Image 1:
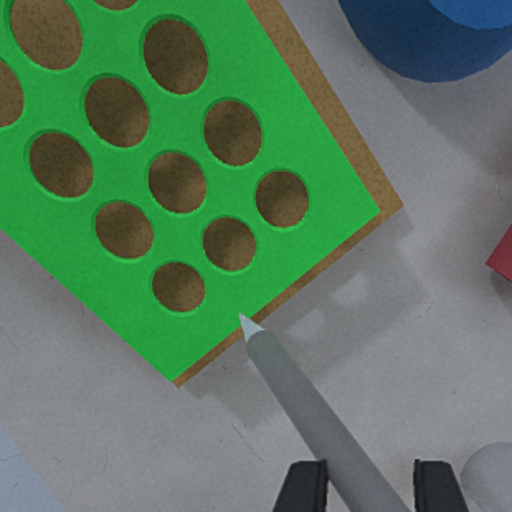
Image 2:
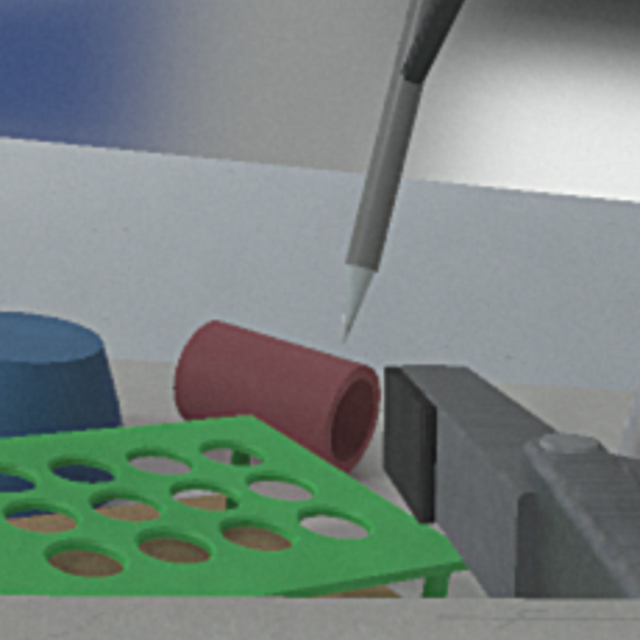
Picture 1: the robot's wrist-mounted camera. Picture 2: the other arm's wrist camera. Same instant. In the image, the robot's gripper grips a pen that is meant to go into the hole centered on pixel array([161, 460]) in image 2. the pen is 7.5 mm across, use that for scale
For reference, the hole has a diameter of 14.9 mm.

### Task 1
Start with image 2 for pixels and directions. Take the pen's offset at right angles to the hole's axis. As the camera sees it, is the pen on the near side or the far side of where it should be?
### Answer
the near side

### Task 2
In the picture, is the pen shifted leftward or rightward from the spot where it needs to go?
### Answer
It's shifted rightward.

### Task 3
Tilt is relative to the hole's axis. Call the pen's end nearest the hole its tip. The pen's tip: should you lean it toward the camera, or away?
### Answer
away

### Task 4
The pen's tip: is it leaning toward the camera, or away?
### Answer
toward

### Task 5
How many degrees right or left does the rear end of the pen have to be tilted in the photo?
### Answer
7° left.
